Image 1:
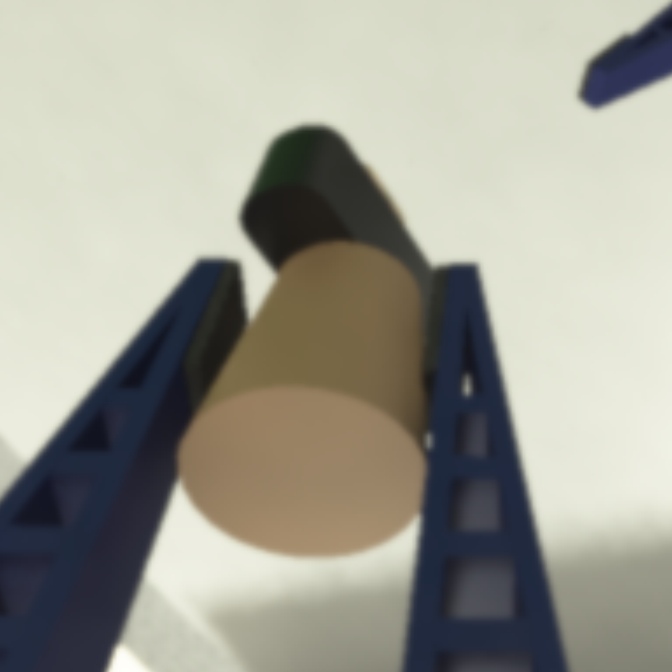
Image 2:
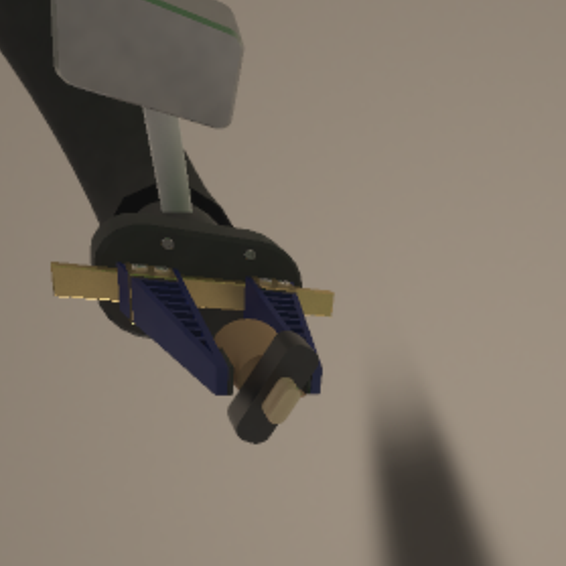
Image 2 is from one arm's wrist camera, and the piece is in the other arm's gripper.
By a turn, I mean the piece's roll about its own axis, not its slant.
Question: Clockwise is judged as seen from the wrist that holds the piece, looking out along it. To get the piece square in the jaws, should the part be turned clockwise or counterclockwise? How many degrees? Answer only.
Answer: clockwise, 28°
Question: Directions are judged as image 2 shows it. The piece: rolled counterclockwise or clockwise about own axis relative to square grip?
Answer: clockwise
